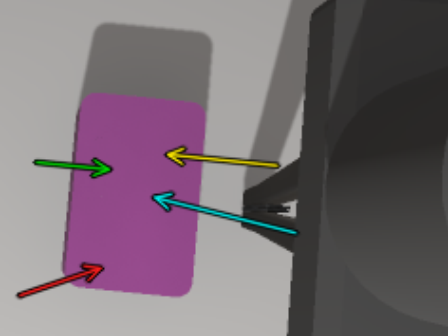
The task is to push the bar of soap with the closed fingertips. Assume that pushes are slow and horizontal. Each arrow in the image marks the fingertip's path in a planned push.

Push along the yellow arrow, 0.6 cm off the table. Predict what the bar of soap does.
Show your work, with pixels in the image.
The push goes from (277, 165) to (168, 154).
In the image, it goes mostly left.
The center of mass is at (131, 195).
The push's line passes above the center of mass.
Pushing left, above the center of mass, turns it counterclockwise.
Answer: It slides, and turns counterclockwise by about 10° (seen from above).
